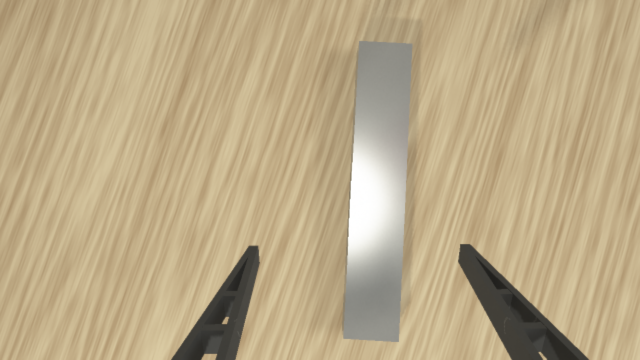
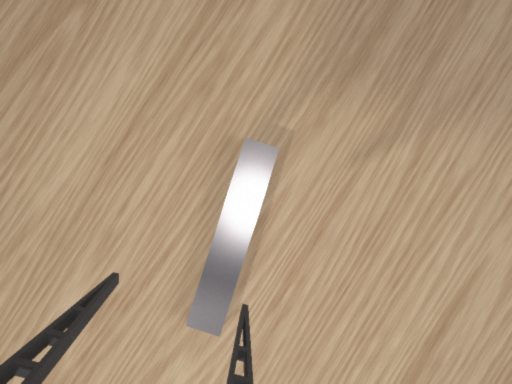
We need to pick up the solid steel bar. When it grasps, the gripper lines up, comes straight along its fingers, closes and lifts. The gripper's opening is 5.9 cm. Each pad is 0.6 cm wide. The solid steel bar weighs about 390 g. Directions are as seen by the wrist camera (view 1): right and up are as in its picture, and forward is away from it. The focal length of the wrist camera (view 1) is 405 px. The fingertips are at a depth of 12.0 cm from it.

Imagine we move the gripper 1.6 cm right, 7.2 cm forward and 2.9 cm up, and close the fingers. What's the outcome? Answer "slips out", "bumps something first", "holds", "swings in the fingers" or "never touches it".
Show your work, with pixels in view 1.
Open fingertips: (315, 164) and (440, 163)
Their height above the table: 0.9 cm
Way in: clear.
The fingers overlap it by 0.8 cm from their tips.
Width at the pads: 2.5 cm
Once gripped, the pads press on it head-on.
Weight: about 390 g
Center of mass: (376, 188)
The pads can hold that.
Answer: holds

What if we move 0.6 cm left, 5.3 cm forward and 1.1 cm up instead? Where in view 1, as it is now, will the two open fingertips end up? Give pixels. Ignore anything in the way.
(264, 206) and (402, 205)

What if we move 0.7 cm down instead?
(259, 279) and (459, 277)

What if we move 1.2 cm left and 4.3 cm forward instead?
(245, 234) and (393, 233)

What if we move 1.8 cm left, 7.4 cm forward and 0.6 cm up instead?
(244, 212) and (367, 211)

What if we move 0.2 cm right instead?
(264, 254) and (464, 252)

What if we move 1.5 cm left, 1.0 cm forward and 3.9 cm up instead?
(217, 126) and (401, 124)

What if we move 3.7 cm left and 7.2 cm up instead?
(133, 12) and (332, 9)

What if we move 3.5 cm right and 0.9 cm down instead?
(375, 283) and (576, 282)
